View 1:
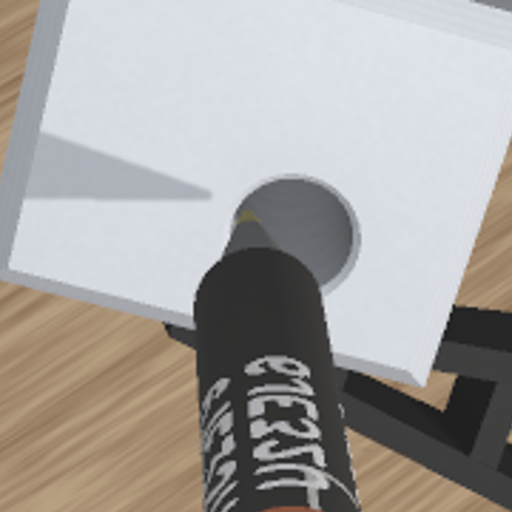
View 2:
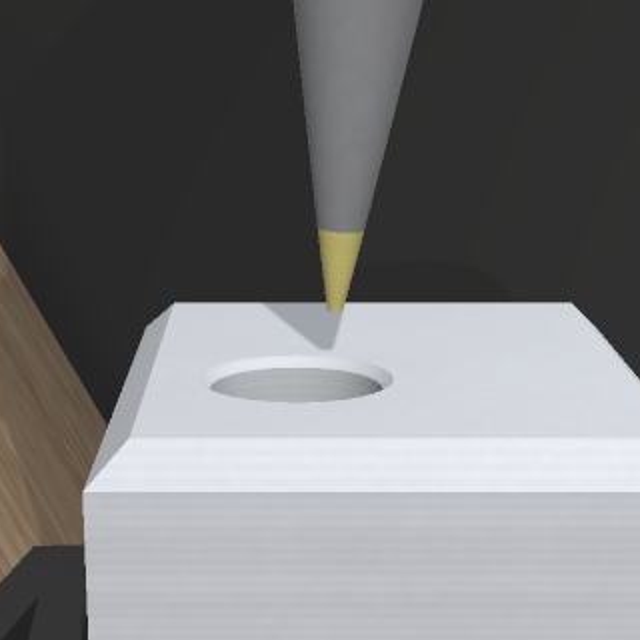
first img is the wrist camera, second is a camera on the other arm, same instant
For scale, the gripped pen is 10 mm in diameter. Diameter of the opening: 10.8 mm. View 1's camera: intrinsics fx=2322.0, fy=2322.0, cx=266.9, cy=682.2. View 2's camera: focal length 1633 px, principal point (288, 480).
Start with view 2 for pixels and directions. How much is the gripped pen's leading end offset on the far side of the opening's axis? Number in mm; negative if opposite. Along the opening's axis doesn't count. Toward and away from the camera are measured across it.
4.6
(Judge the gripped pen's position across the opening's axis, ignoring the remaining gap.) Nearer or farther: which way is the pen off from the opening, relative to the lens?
Farther
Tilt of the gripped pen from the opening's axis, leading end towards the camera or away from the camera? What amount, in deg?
Away, 2°
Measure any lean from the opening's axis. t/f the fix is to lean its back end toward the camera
false
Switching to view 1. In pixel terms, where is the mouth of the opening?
(291, 240)
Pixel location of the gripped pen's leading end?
(247, 215)
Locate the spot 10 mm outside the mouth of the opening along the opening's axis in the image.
(291, 287)
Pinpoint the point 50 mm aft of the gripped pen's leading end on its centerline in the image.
(277, 470)
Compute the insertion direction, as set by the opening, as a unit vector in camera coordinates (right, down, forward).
[0.01, -0.55, 0.83]
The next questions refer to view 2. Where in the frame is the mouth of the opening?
(296, 377)
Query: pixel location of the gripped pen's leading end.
(335, 310)
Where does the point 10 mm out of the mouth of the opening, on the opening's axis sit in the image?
(296, 217)
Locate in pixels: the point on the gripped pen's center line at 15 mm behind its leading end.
(352, 71)
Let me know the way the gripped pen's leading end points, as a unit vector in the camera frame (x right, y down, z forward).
[-0.06, 0.94, 0.34]
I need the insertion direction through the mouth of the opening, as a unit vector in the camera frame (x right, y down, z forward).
[0.00, 0.95, 0.30]
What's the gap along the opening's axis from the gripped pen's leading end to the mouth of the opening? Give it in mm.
3.3 mm
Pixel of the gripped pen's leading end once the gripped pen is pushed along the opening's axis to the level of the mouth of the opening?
(334, 360)
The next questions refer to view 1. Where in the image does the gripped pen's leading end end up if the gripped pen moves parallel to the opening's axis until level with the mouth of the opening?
(247, 200)
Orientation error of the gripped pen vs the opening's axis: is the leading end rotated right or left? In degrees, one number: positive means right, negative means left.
-3
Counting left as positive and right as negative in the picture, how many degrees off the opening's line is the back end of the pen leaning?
-3°
